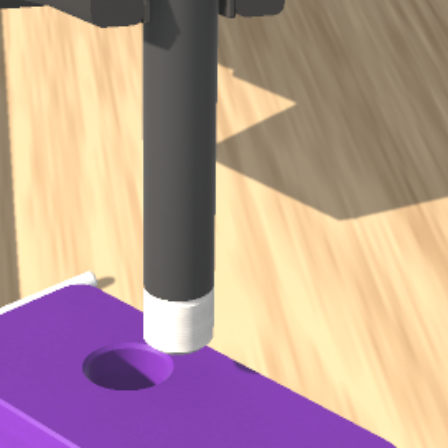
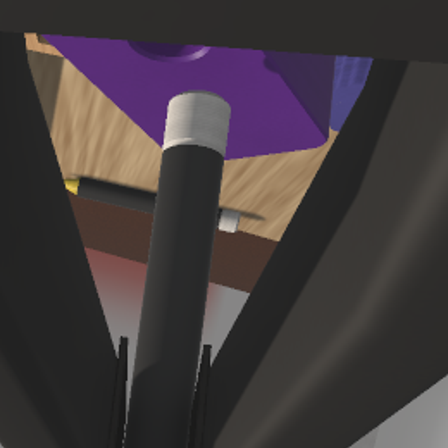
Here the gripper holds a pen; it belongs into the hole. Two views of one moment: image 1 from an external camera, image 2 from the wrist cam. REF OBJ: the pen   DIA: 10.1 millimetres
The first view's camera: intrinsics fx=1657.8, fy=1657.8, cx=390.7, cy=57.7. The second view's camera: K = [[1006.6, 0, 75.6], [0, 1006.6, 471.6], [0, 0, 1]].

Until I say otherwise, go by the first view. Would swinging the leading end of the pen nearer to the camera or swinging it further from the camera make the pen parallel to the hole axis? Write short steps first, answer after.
Leading end at (178, 339)
50 mm back along its center line: (180, 18)
If it were straight, that would be at (187, 15)
The difference has a component of 3.5 px nearer to the camera
At about 2.51 px/mm, that's 3.5 / 2.51 = 1.4 mm
Its back end leans asin(1.4 / 50) = 2° that way, so its leading end points further from the camera
Answer: Nearer
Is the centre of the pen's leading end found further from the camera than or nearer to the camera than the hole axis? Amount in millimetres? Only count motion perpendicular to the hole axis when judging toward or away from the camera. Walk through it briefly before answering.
The first view: leading end at (178, 339), hole at (128, 366)
The second view: leading end at (200, 101), hole at (169, 40)
Let g be the gap along the axis, d the offset away from the first view's camera, and s the offset to the right in the first view
s ≈ 7.3 mm
In the first view it looks 3.7 mm out along the axis: 0.85 g + 0.52 d - 0.01 s = 3.7
In the second view it looks 8.7 mm out along the axis: 0.87 g - 0.48 d + 0.12 s = 8.7
Solving: g = 6.8 mm, d = -3.9 mm
Answer: Nearer, 3.9 mm
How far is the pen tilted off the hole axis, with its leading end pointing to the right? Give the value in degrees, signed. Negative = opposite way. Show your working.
Leading end at (178, 339)
50 mm back along its center line: (180, 18)
If it were straight, that would be at (187, 15)
The difference has a component of 6.7 px to the left
At about 7.52 px/mm, that's 6.7 / 7.52 = 0.9 mm
Its back end leans asin(0.9 / 50) = 1° that way, so its leading end points to the right
Answer: 1
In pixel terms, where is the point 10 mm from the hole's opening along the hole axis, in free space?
(128, 306)
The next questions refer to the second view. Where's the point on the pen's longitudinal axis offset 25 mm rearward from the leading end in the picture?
(180, 251)
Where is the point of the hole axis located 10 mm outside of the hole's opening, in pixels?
(162, 100)
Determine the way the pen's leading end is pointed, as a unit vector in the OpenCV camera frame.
[0.13, -0.99, 0.08]
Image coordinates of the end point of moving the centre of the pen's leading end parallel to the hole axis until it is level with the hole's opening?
(204, 62)
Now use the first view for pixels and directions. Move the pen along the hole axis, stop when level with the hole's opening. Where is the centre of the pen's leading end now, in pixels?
(177, 380)
